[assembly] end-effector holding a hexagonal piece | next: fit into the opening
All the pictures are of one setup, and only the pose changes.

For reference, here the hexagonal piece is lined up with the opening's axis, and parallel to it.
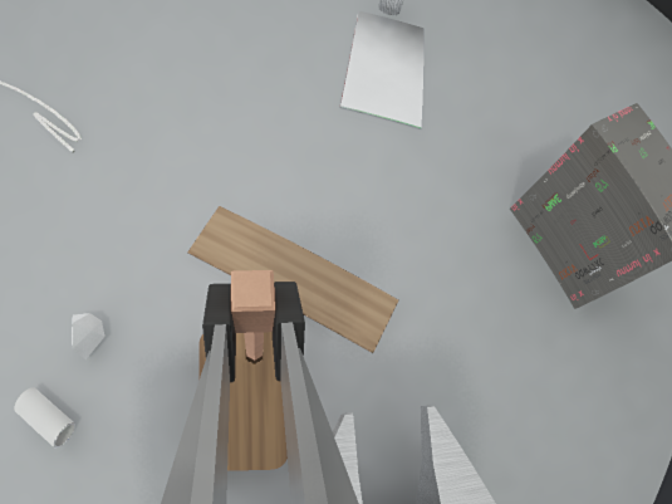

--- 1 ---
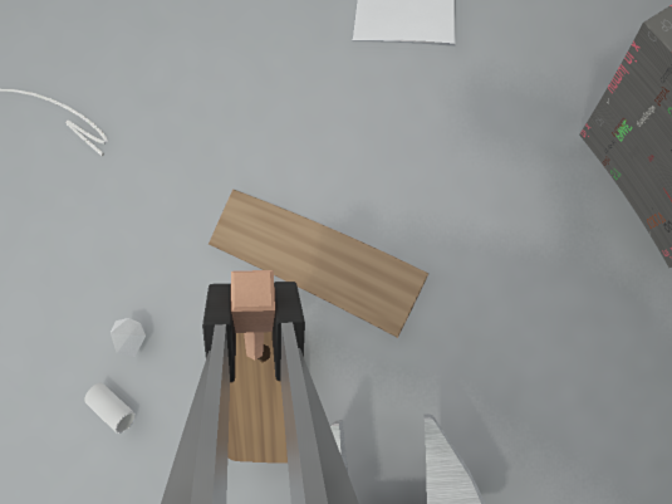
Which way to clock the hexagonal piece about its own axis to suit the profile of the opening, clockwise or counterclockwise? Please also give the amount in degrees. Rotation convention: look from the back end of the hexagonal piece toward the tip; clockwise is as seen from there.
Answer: 0°
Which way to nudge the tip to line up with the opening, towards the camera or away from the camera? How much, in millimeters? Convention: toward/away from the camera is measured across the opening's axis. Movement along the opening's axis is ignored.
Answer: 0.9 mm away
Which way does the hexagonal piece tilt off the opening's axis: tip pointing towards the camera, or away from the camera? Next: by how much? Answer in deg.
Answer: 25° away

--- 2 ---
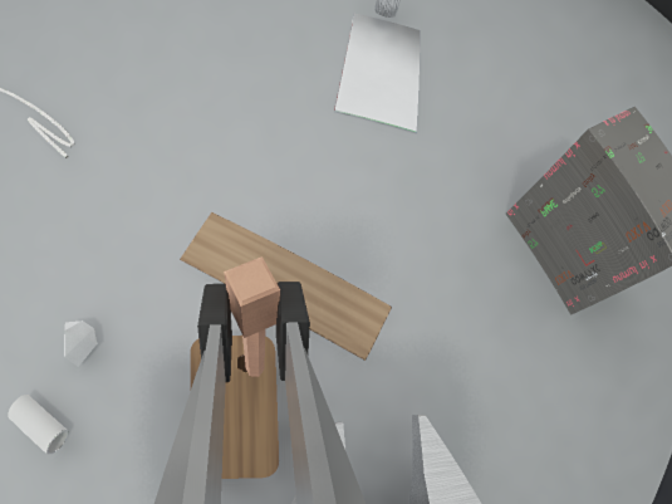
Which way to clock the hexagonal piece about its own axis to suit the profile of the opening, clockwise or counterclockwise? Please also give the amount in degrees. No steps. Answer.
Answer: 23° clockwise
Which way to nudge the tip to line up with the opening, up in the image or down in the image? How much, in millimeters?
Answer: 4.4 mm up
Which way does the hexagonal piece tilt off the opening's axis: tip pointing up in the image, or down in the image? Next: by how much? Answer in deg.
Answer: 8° down

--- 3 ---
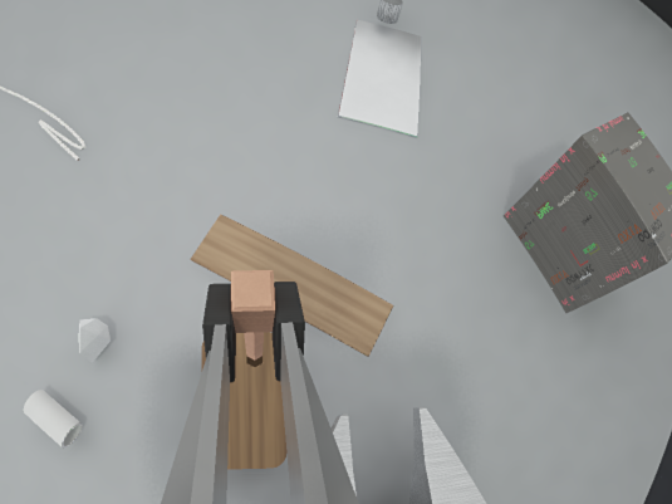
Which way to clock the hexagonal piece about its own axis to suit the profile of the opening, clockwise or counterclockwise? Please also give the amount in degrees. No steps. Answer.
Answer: 0°
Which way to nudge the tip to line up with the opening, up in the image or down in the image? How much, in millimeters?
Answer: 0.0 mm
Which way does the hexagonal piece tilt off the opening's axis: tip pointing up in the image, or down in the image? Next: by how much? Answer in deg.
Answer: 0°
